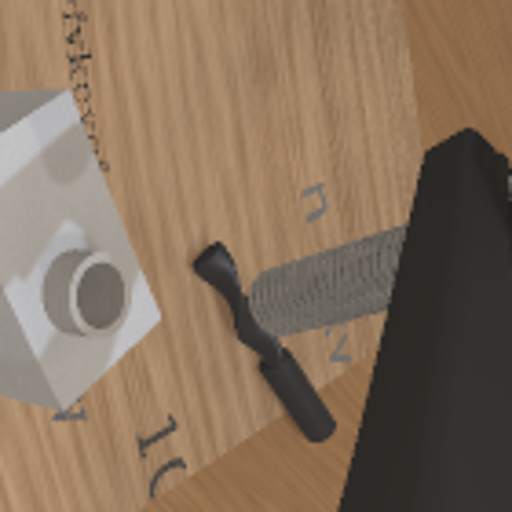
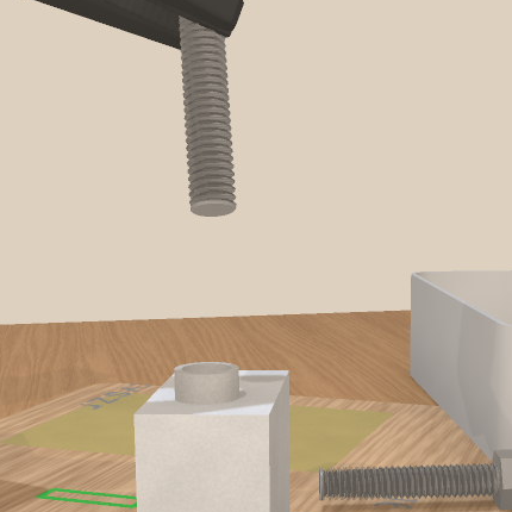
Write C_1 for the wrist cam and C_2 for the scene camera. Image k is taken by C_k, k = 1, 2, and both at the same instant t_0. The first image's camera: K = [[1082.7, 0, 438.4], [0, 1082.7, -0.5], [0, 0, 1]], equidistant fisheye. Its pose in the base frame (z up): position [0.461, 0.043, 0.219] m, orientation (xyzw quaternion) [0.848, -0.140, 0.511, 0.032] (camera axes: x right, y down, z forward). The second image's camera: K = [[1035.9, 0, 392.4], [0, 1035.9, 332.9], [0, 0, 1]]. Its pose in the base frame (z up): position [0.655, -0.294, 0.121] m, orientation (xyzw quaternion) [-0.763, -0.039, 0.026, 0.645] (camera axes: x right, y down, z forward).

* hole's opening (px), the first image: [101, 295]
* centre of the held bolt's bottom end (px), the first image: [276, 302]
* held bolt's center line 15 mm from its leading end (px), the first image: [331, 287]
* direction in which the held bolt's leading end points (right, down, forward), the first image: [-0.69, 0.37, 0.62]
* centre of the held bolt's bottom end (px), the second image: [213, 210]
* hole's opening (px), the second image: [206, 368]
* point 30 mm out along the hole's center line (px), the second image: [204, 252]
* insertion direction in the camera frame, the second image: [-0.01, 0.99, 0.17]
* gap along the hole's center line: 40.8 mm
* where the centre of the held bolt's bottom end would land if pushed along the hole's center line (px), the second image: [216, 367]
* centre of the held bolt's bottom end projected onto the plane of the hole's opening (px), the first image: [107, 285]
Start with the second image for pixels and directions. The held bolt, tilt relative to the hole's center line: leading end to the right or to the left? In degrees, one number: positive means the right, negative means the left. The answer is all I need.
2
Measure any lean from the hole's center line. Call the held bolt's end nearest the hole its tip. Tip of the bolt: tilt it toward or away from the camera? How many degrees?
Away, 21°
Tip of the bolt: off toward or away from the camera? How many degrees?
Toward, 21°
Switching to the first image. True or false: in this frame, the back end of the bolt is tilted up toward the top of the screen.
True
